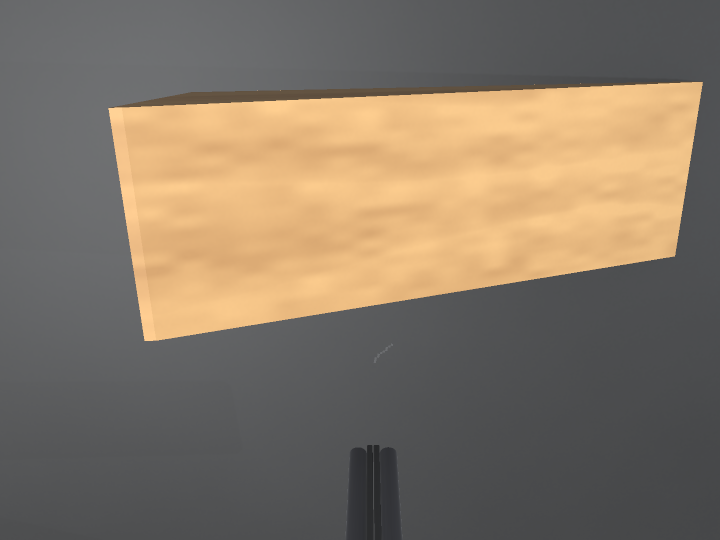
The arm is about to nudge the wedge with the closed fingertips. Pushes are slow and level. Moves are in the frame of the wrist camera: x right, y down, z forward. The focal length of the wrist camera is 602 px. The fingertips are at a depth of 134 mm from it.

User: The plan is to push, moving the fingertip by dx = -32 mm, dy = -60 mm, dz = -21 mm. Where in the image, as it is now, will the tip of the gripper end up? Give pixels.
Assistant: [206, 204]

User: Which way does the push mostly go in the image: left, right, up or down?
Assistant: up

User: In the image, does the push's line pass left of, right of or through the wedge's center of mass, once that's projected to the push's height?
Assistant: Left of it

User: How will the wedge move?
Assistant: It slides, and turns clockwise by about 30° (seen from above).
